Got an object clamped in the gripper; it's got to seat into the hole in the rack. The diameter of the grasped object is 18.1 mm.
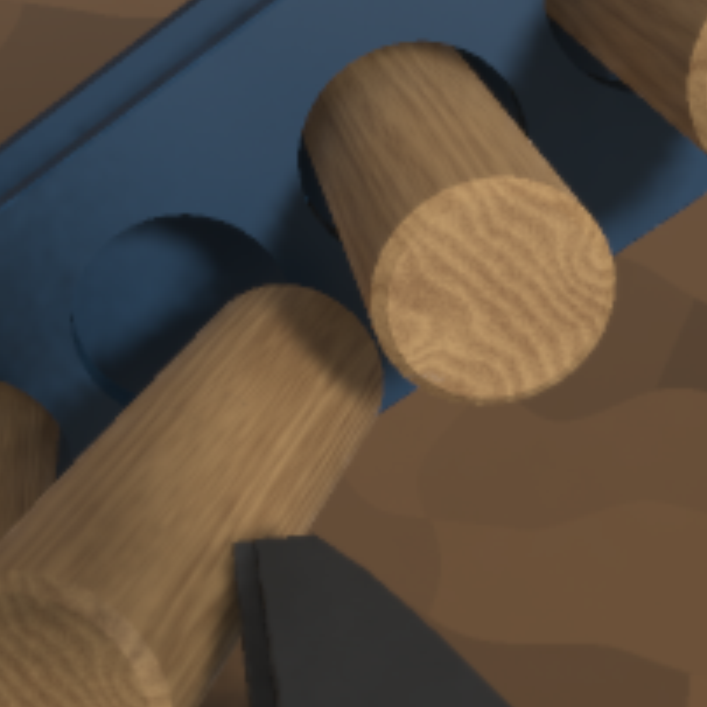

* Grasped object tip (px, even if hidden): [293, 370]
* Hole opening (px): [181, 319]
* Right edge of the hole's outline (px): [291, 301]
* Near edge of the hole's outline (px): [162, 216]
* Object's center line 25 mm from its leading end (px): [210, 478]
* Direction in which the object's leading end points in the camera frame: [0.36, -0.34, 0.87]
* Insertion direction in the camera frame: [-0.01, -0.37, 0.93]
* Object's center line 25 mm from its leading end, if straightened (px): [322, 491]
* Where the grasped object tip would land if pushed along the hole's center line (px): [289, 351]

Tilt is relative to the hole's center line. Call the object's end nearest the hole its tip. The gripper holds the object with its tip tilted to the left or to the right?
The tip is tilted to the right.

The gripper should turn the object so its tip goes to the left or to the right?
So the tip goes to the left.

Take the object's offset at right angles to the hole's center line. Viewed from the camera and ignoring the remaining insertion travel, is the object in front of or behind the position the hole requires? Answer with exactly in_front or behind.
behind

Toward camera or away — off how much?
5.2 mm away from the camera.

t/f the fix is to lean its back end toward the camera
false

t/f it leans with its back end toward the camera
true
